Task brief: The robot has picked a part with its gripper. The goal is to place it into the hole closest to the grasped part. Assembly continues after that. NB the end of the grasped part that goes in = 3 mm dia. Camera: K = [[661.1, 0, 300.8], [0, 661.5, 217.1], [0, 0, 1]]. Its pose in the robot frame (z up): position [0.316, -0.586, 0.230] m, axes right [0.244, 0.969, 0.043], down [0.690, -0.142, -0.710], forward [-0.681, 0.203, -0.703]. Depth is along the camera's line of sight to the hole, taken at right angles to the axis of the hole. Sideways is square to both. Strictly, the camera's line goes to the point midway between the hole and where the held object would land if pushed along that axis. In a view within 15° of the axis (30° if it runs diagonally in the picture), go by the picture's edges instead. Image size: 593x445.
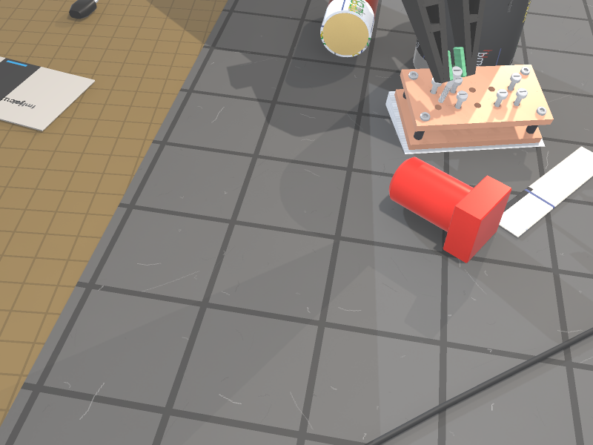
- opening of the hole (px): [438, 107]
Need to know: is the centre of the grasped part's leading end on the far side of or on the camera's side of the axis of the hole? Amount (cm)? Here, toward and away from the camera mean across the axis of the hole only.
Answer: far side, 0.05 cm
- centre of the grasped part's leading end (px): [440, 100]
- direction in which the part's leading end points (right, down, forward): [-0.13, 0.43, 0.89]
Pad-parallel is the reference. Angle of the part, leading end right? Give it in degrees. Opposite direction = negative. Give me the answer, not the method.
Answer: -1
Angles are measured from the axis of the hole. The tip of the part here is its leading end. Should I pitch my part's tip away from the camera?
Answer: No.
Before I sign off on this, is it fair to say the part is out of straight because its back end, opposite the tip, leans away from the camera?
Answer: No
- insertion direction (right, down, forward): [-0.07, 0.52, 0.85]
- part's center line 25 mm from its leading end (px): [456, 71]
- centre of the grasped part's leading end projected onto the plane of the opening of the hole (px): [438, 106]
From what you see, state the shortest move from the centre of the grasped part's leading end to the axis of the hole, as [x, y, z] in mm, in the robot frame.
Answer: [0.3, -0.4, -0.1]
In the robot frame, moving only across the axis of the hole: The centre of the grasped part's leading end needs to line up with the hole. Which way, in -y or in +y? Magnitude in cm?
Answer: -y, 0.04 cm
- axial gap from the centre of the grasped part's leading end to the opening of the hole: 0.47 cm
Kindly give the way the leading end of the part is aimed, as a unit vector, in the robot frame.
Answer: [-0.34, -0.01, -0.94]
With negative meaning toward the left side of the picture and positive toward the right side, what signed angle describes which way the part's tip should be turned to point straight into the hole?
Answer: +5°
